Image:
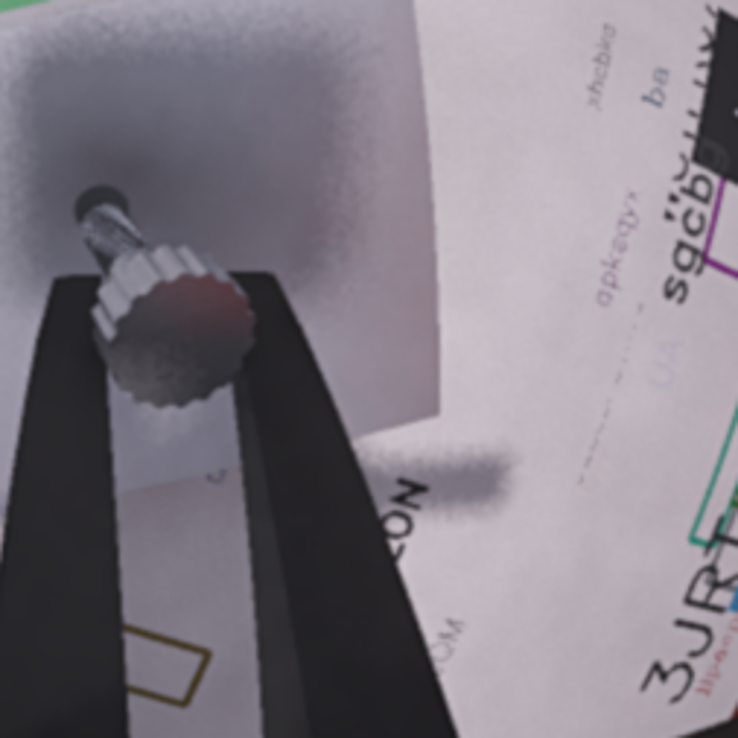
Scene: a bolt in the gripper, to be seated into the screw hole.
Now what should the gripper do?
Swing the bolt's rear end 11 deg to the left and 2 deg toward the viewer, pivoting on its tip. Shift the bolt 2.1 mm away from the viewer. Then slide it straight in.
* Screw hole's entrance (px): (102, 212)
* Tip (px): (105, 227)
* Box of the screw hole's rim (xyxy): [73, 185, 130, 238]
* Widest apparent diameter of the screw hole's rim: 57 px
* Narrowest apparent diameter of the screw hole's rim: 53 px
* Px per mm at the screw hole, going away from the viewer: 7.1
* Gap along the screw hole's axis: 10.2 mm
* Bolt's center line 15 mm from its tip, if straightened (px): (113, 282)
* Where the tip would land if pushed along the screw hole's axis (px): (100, 197)
